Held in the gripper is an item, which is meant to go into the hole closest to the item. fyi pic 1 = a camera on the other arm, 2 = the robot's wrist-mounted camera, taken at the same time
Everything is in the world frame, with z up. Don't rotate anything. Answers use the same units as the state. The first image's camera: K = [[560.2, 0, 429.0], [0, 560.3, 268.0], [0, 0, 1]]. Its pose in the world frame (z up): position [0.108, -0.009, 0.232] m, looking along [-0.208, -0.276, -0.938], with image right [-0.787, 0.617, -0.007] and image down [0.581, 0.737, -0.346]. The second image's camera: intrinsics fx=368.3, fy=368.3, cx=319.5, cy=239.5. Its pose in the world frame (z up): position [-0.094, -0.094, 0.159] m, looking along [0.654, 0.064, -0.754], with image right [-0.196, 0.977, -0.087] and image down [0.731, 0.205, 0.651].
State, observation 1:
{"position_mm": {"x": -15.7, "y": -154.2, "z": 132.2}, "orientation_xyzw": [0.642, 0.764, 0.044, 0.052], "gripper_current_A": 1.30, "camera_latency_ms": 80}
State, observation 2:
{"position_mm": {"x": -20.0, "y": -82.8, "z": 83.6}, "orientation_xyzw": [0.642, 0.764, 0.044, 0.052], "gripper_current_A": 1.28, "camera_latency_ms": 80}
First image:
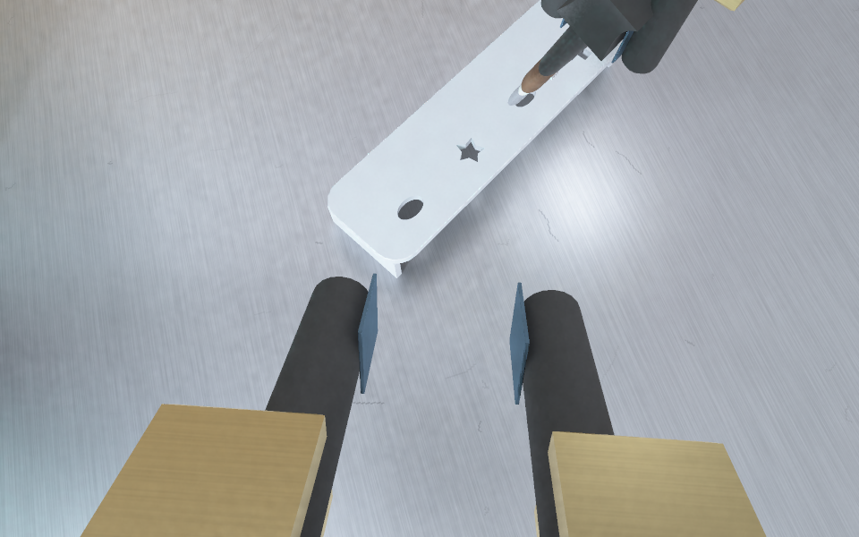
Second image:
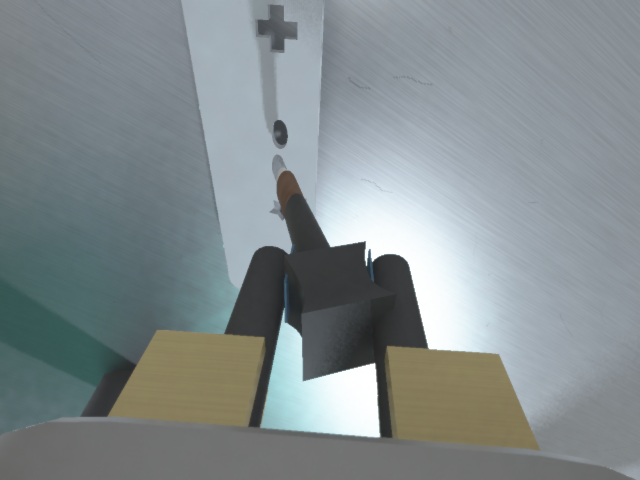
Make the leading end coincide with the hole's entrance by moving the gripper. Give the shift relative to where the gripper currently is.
{"x": -8.9, "y": -1.3, "z": -7.8}

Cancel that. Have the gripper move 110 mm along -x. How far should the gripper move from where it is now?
{"x": -110.0, "y": 0.0, "z": 0.0}

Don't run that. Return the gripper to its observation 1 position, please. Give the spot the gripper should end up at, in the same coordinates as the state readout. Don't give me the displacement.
{"x": -15.7, "y": -154.2, "z": 132.2}

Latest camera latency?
80 ms
